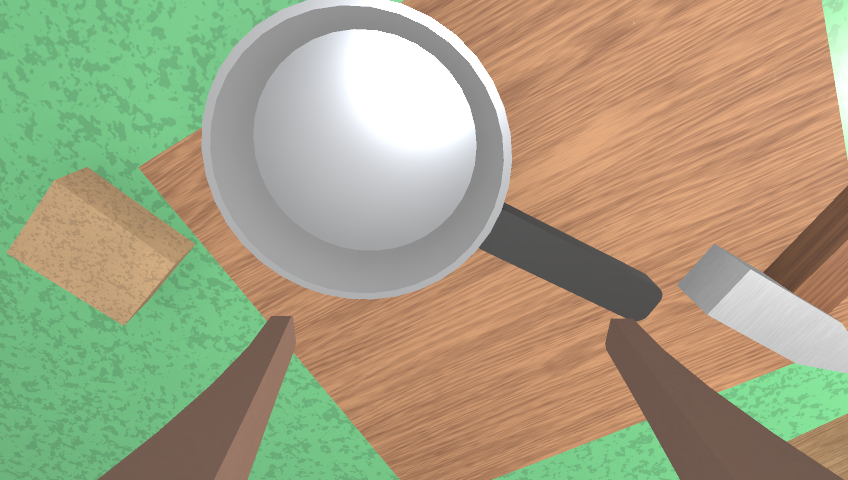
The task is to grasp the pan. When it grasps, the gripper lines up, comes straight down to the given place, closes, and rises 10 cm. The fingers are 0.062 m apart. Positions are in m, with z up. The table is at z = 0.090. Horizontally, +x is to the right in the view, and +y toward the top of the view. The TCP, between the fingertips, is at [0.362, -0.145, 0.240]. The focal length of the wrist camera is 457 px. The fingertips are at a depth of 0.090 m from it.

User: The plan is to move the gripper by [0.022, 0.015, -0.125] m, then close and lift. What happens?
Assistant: It swings in the fingers, since they grip too far from its center of mass.
